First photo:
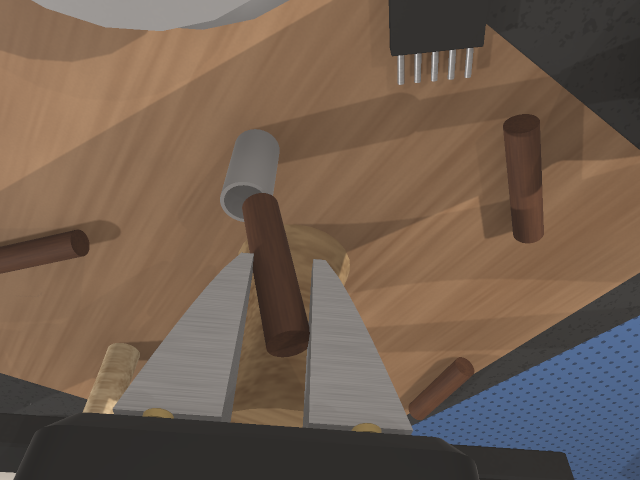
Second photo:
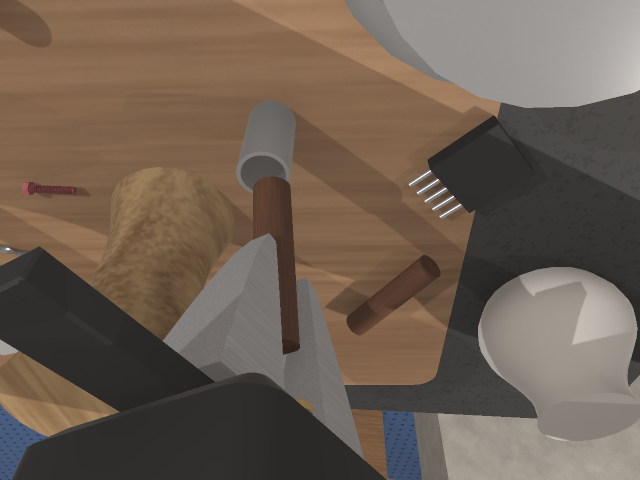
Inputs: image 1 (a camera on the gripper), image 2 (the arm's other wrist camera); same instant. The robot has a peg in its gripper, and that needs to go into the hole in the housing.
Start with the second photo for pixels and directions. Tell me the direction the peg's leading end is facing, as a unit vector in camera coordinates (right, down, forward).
[-0.08, -0.83, 0.56]

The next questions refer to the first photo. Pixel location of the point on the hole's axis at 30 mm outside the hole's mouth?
(230, 273)

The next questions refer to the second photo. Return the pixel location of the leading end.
(271, 188)

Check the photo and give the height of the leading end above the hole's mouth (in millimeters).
1.5 mm

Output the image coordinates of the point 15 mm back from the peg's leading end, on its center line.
(273, 230)

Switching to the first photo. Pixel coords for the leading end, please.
(260, 207)

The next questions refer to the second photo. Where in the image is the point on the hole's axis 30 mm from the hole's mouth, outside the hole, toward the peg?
(251, 245)

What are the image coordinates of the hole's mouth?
(263, 174)

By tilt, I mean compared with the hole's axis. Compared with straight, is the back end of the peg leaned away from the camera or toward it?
Away from the camera

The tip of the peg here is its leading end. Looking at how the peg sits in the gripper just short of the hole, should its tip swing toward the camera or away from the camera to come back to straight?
Its tip should swing 12° away from the camera.

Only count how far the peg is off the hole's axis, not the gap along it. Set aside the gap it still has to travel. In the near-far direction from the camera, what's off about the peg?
It's too far from the camera.

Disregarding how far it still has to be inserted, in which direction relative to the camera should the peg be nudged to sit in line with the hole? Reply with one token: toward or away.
toward

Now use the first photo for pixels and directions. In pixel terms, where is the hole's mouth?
(245, 202)

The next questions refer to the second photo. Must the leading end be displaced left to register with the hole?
yes

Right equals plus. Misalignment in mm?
3.1 mm

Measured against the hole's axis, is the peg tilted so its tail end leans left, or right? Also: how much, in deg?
right, 8 degrees

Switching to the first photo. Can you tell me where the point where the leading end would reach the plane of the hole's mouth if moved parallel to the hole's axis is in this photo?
(260, 203)

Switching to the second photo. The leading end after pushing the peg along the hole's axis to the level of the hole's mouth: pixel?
(272, 185)

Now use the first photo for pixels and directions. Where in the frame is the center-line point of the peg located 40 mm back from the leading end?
(282, 311)
